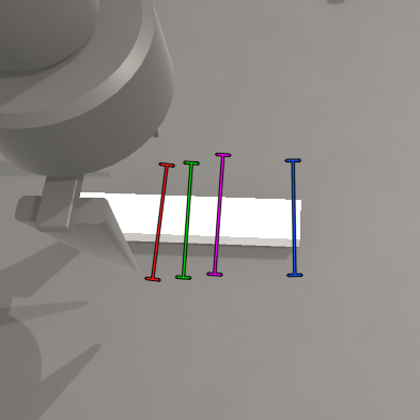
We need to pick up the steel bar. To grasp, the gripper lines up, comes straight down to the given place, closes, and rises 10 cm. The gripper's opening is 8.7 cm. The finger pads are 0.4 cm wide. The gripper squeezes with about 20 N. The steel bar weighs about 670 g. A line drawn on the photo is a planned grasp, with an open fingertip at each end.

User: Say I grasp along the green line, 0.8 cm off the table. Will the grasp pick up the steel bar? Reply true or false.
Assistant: true
